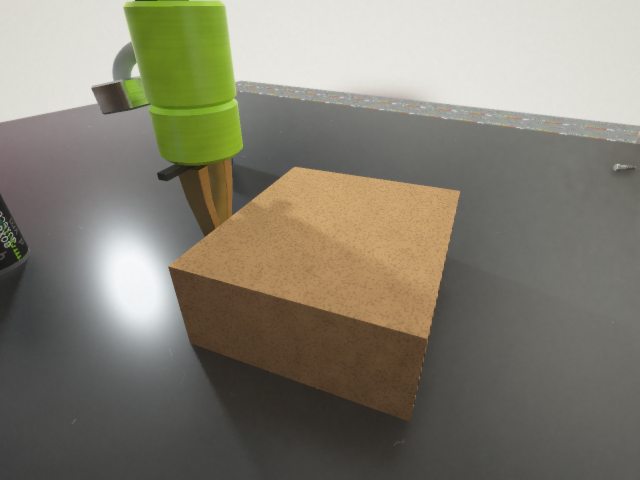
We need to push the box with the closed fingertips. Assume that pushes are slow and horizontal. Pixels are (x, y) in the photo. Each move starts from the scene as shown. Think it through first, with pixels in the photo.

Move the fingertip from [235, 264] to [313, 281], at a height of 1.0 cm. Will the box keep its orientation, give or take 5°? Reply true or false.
Center of mass: [337, 260]
Looking along the push, its line passes 0.2 cm right of the center of mass.
That leaves almost no lever to turn it.
Answer: true

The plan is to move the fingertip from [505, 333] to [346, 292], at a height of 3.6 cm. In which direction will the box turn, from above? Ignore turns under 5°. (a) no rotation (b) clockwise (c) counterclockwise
Center of mass: [337, 260]
Looking along the push, its line passes 3.5 cm left of the center of mass.
Pushing on the left turns it clockwise.
Answer: b

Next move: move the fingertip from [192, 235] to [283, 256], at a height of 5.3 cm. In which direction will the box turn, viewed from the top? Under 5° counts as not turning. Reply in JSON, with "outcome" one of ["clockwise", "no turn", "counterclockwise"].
Center of mass: [337, 260]
Looking along the push, its line passes 3.2 cm right of the center of mass.
Pushing on the right turns it counterclockwise.
Answer: {"outcome": "counterclockwise"}
